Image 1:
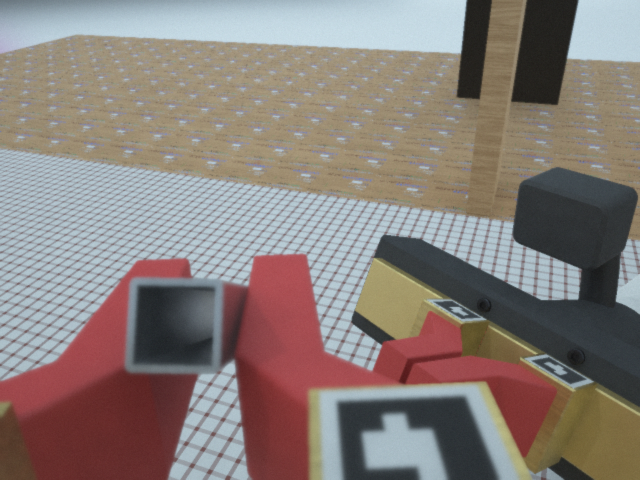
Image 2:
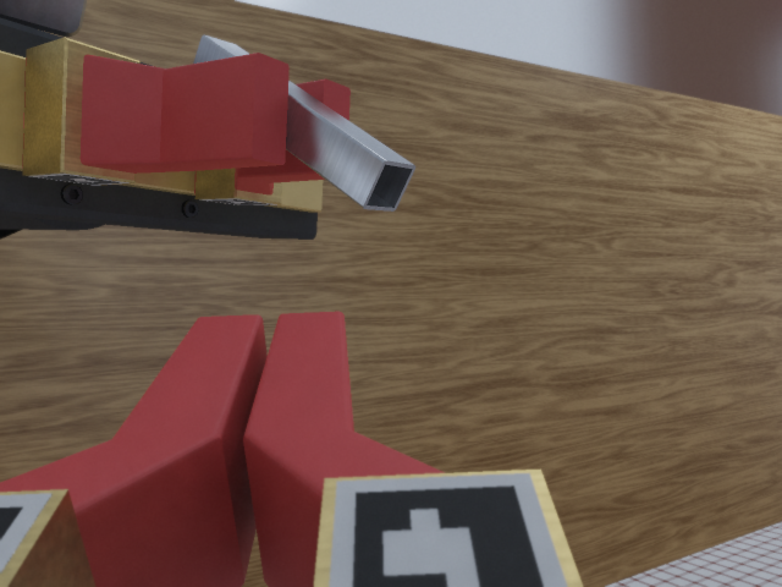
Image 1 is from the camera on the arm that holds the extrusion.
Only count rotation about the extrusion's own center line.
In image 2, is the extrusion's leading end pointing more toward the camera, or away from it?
Toward
